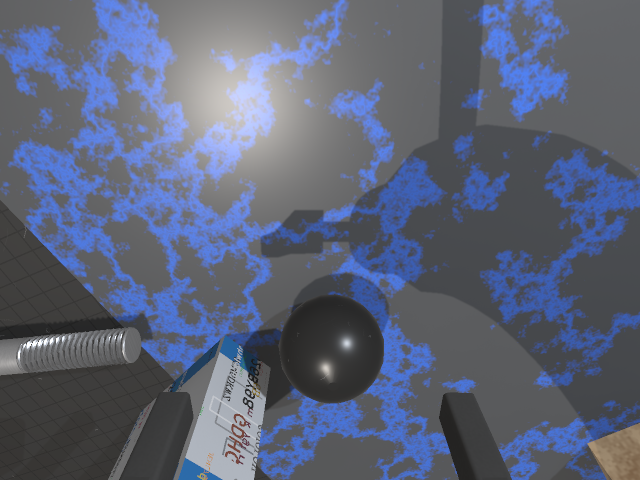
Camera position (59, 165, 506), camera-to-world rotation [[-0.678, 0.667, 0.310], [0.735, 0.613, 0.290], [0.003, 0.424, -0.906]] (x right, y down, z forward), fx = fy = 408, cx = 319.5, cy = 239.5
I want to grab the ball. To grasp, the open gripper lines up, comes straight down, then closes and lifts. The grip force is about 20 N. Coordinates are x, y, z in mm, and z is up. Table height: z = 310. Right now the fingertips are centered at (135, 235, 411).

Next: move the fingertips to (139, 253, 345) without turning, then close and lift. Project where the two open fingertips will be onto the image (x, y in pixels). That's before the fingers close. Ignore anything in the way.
(257, 320) and (421, 320)

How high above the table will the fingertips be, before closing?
35 mm

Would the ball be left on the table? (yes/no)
yes

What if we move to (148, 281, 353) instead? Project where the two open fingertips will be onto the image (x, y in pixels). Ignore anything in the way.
(288, 373) and (449, 373)

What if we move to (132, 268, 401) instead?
(280, 425) and (498, 425)

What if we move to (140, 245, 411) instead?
(209, 429) and (449, 430)

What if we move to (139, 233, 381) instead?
(204, 347) and (408, 348)
